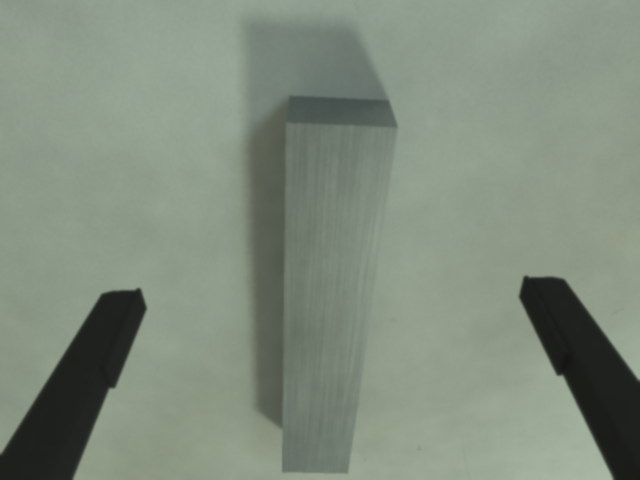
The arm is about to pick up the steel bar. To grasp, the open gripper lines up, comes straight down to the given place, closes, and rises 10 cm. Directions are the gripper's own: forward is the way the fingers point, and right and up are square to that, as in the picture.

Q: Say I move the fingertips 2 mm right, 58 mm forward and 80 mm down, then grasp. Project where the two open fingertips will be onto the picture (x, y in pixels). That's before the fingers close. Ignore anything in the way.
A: (239, 354) and (438, 348)

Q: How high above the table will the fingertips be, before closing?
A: 9 mm

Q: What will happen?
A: It's held firmly, and lifts cleanly.

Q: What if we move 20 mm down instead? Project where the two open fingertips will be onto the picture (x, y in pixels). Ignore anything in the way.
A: (164, 363) and (504, 353)

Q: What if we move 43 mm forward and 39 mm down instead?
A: (210, 301) and (453, 294)
